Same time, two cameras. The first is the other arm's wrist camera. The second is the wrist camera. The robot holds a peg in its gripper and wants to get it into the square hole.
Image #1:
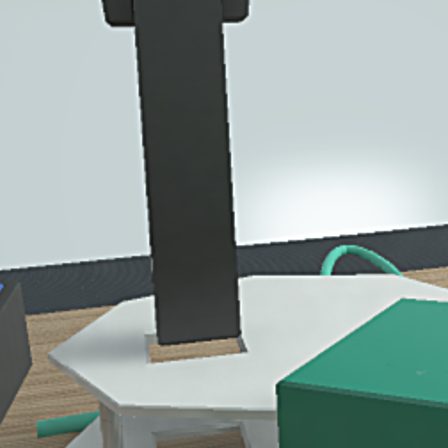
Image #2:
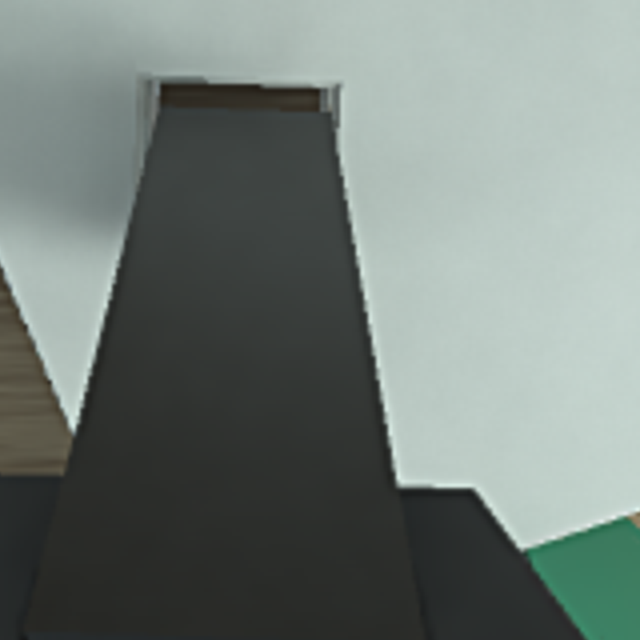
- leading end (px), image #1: [197, 331]
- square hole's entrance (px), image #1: [194, 343]
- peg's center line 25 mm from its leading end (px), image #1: [191, 238]
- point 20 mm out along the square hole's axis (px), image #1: [189, 269]
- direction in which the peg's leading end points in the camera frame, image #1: [0.05, 0.99, 0.12]
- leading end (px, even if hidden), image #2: [242, 189]
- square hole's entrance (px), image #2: [235, 176]
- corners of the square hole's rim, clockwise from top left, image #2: [144, 82], [332, 89], [323, 267], [140, 260]
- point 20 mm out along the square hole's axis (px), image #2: [232, 230]
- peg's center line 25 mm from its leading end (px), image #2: [239, 262]
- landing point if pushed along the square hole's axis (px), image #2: [242, 181]
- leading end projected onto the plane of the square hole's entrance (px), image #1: [197, 343]
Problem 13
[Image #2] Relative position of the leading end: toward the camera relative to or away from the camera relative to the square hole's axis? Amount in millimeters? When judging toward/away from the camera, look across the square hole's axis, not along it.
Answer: away, 0.6 mm
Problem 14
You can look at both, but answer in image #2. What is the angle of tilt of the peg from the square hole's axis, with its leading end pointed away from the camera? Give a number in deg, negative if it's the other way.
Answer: 0
